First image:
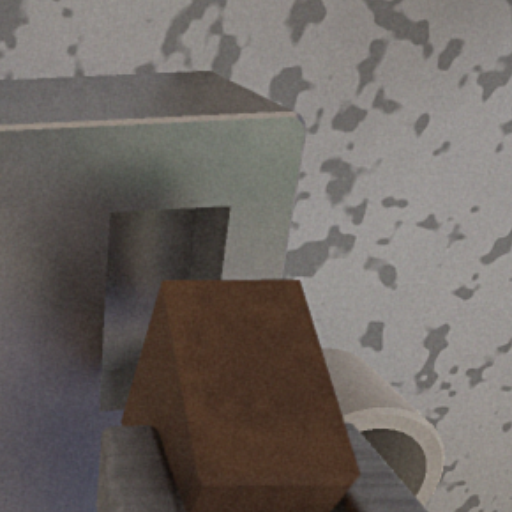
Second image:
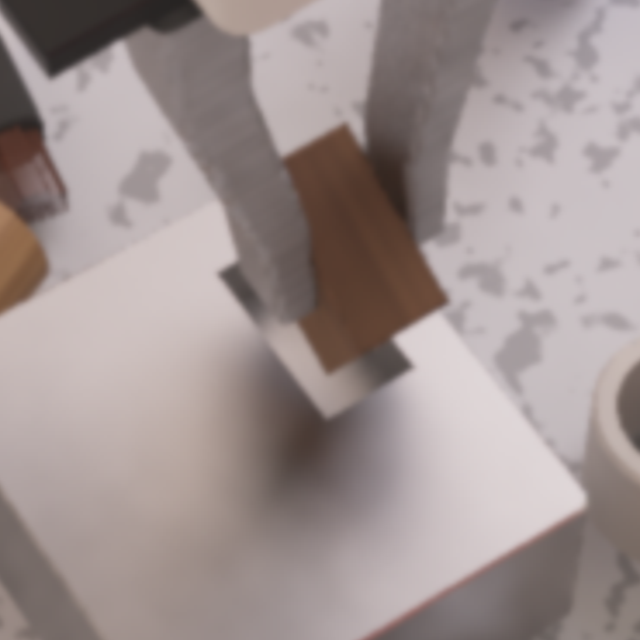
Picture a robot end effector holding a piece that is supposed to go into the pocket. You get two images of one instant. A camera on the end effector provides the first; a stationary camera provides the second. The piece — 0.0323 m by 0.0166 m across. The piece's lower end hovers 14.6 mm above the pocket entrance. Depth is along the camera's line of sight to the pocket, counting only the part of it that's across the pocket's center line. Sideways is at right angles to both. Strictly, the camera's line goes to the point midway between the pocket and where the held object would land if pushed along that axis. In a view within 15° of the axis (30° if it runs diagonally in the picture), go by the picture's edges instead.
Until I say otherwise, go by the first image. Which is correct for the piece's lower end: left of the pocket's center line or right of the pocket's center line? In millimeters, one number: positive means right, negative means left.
1

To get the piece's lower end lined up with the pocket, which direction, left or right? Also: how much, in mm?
1 mm left

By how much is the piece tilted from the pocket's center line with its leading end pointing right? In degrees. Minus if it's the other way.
18

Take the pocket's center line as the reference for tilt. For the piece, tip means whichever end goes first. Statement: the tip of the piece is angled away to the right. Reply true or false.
true

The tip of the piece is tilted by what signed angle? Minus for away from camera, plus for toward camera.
+20°

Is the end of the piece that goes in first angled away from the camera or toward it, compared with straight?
toward

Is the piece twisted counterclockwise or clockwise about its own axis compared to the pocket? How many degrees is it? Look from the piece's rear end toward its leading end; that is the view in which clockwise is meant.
0°

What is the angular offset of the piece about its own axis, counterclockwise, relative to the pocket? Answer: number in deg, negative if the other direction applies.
0
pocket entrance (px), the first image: (160, 314)
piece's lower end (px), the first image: (199, 354)
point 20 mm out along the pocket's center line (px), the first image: (204, 379)
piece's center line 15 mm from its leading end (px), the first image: (218, 450)
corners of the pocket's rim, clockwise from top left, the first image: (110, 212), (230, 205), (205, 404), (98, 411)
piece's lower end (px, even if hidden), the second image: (318, 263)
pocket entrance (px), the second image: (314, 319)
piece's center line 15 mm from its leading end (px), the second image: (338, 249)
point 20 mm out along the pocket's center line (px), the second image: (317, 251)
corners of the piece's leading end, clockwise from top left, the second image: (231, 202), (310, 158), (406, 324), (327, 370)
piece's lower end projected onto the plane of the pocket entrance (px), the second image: (317, 313)
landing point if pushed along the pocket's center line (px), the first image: (168, 309)

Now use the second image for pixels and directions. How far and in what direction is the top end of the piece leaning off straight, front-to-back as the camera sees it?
24° toward the camera

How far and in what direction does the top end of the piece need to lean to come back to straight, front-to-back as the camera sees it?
24° away from the camera
